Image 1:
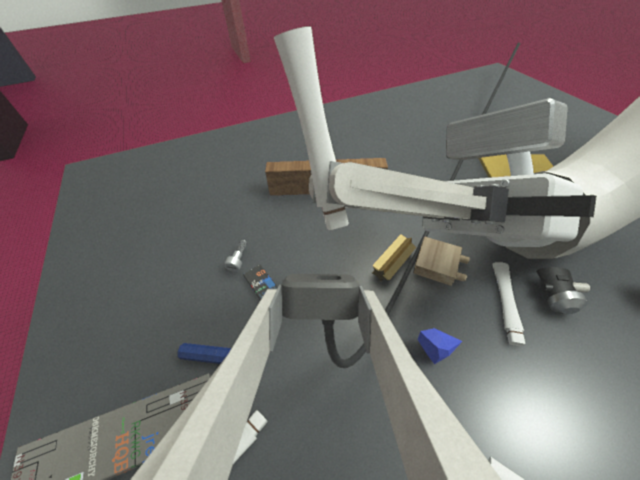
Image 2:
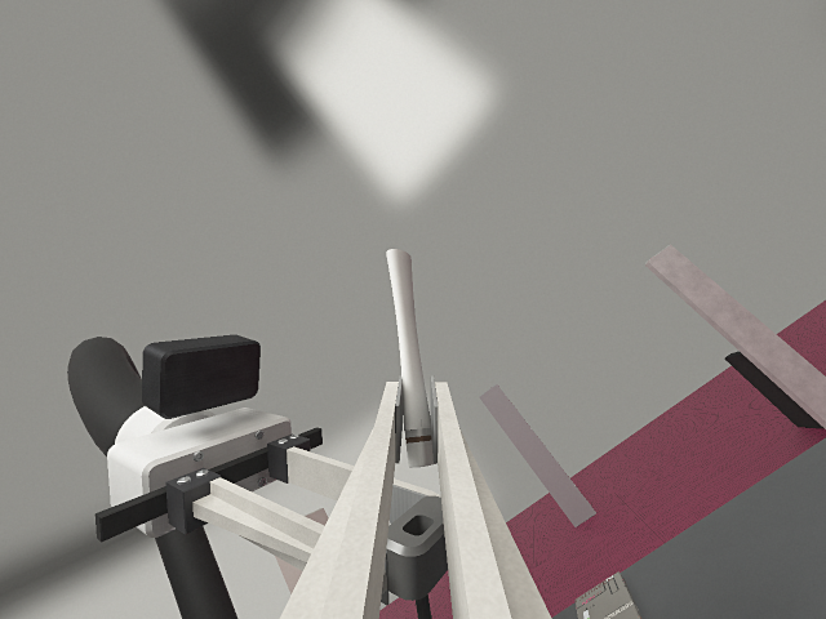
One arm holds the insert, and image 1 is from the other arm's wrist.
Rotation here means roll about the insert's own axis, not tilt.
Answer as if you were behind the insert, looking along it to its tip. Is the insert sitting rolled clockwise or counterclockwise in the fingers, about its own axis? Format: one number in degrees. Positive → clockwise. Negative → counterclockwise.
30
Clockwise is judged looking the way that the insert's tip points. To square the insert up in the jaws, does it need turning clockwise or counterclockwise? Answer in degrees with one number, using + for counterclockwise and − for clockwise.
30
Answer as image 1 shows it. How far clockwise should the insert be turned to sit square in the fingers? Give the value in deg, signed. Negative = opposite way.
-30
